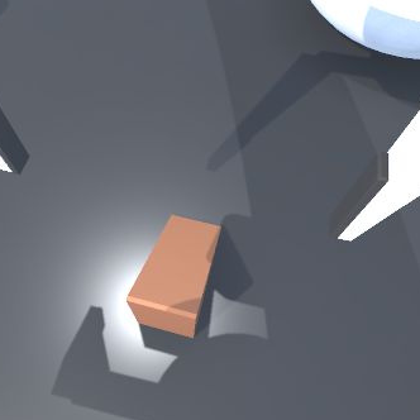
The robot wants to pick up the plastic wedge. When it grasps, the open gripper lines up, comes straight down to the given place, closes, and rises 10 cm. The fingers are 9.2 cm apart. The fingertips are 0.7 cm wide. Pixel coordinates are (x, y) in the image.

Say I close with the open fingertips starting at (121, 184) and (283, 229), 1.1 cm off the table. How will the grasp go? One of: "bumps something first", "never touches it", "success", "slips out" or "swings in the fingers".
never touches it
